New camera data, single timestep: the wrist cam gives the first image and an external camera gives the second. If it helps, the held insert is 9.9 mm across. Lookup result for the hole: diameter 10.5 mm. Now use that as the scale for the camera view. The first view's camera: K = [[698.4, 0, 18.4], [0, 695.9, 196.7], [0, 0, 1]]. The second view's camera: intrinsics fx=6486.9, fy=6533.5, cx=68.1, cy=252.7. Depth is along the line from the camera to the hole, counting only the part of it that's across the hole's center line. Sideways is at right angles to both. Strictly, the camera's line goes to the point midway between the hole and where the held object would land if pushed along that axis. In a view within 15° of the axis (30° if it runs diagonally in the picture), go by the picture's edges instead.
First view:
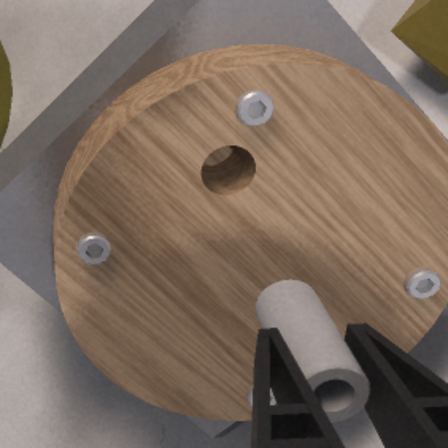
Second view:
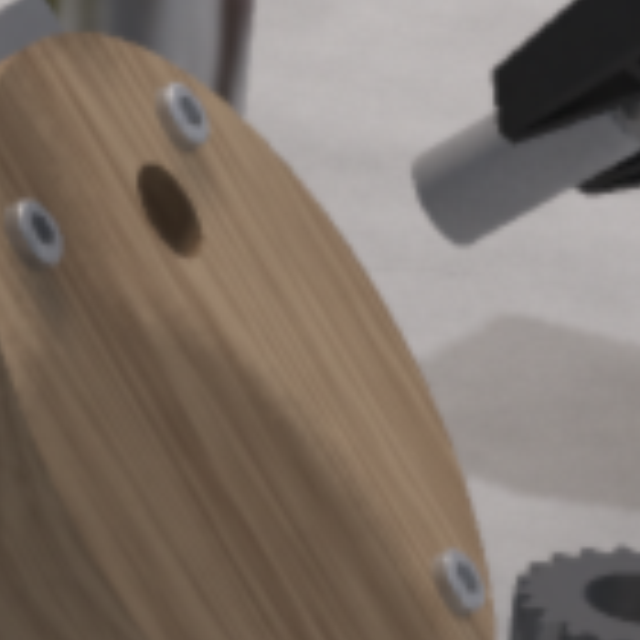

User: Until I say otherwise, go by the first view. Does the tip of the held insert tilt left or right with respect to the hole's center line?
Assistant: Right

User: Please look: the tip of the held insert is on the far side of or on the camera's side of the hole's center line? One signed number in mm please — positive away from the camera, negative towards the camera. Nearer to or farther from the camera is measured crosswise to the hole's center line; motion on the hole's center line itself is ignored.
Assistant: +12.3

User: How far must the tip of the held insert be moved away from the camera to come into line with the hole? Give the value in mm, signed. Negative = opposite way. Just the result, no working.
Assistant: -12.3
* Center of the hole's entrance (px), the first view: [228, 170]
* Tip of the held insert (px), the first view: [286, 305]
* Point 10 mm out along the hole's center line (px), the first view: [242, 191]
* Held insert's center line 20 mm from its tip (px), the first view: [328, 386]
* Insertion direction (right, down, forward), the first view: [0.02, -0.41, 0.91]
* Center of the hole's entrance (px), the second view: [170, 210]
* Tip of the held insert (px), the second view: [443, 200]
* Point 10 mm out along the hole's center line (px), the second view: [250, 166]
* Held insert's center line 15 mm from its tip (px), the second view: [568, 129]
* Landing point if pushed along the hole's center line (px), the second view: [207, 328]
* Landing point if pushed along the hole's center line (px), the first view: [240, 227]
